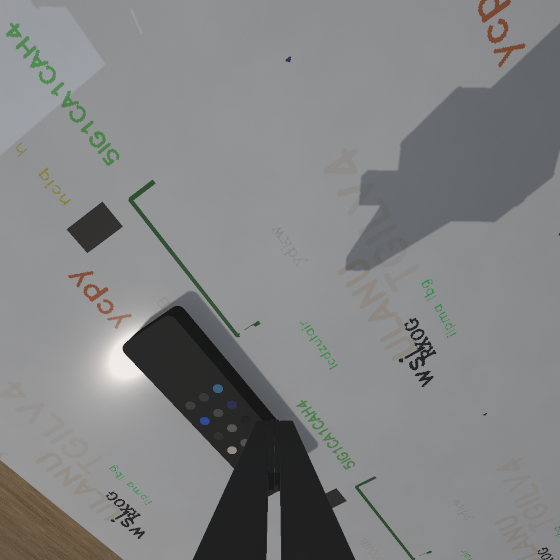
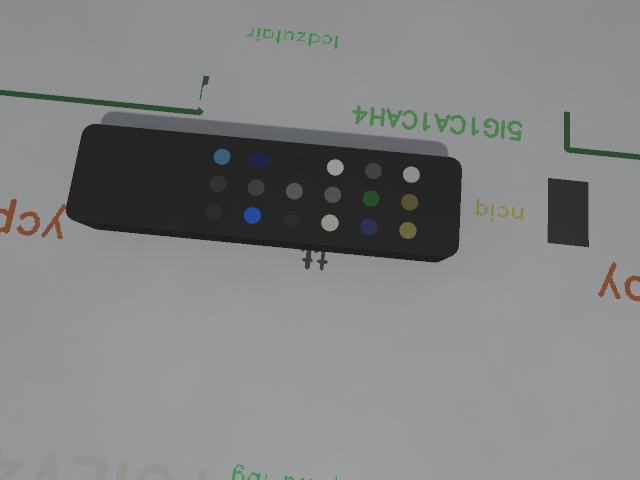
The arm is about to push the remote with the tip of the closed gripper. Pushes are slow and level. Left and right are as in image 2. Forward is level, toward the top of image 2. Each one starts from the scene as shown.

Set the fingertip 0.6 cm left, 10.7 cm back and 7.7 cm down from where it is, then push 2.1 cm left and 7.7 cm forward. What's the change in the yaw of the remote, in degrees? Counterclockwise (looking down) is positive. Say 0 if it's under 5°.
-36

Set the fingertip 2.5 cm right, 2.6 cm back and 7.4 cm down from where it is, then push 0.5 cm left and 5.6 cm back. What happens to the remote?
It slides, and turns clockwise by about 20° (seen from above).

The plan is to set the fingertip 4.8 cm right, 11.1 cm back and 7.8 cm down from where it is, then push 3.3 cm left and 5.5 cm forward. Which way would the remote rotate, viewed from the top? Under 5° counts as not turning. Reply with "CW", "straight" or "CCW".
CCW

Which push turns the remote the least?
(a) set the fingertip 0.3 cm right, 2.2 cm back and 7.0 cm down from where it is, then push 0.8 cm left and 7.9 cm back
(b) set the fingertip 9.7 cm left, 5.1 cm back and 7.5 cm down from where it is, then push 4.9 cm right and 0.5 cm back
(b)

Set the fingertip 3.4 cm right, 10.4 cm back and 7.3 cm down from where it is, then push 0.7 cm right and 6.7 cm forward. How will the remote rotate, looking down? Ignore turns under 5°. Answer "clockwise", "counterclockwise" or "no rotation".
counterclockwise

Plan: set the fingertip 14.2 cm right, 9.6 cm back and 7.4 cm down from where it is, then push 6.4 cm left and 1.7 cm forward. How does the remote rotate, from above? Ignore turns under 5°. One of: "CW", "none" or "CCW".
none

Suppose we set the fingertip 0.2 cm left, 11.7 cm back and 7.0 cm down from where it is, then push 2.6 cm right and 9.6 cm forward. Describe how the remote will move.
It slides, and turns clockwise by about 40° (seen from above).

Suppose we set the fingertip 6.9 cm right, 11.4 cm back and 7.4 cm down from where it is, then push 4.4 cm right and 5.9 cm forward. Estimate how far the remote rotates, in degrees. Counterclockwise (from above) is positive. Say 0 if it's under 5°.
14

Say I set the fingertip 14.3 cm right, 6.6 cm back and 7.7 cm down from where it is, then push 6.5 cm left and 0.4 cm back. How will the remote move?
It slides along with almost no turn.

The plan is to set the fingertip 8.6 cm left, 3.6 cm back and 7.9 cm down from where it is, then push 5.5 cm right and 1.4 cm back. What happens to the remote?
It slides along with almost no turn.
